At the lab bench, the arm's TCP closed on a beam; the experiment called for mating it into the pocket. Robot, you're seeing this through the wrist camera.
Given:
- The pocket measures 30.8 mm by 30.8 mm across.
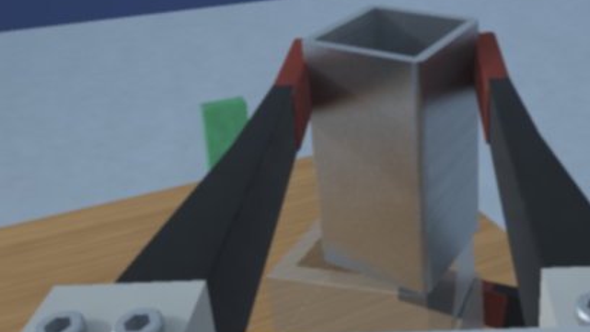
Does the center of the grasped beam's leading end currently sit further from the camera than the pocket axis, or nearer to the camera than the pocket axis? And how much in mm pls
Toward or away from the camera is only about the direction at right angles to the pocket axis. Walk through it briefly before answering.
Leading end at (403, 242), pocket at (375, 240)
Gap along the axis ≈ 2.4 mm
Pushed straight in, it lands at (403, 250)
Its miss has a component of 13.1 px nearer to the camera
Scale that way ≈ 2.02 px/mm
Offset = 13.1 / 2.02 = 6.5 mm
Answer: Nearer, 6.5 mm
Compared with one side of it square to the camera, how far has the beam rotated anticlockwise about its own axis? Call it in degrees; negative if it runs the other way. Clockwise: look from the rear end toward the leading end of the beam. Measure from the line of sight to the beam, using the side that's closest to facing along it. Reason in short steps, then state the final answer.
Across its leading end, its midline runs from (353, 226) to (456, 258)
Square to the camera, that would run from (344, 245) to (462, 238)
So it's rolled about 31° clockwise
Answer: -31
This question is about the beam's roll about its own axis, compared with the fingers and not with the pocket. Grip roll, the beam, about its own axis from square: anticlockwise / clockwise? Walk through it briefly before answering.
Across its leading end, its midline runs from (353, 226) to (456, 258)
Square in the fingers, that would run from (344, 244) to (462, 240)
So it's rolled about 29° clockwise
Answer: Clockwise
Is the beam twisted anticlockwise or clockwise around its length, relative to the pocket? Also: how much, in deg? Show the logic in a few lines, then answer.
Across its leading end, its midline runs from (353, 226) to (456, 258)
Matched to the pocket, that would run from (348, 232) to (460, 251)
So it's rolled about 11° clockwise
Answer: Clockwise, 11 deg
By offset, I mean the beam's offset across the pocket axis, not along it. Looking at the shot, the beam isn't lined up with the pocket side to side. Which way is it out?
Right
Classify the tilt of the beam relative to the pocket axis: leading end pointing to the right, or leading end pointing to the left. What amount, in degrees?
Left, 2 deg
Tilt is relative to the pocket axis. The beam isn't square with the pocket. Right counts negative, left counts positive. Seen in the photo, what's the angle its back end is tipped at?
-2°
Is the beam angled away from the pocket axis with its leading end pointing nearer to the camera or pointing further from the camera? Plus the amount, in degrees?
Further, 6 deg
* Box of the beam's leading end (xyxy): [320, 198, 481, 296]
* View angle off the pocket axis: 60 deg
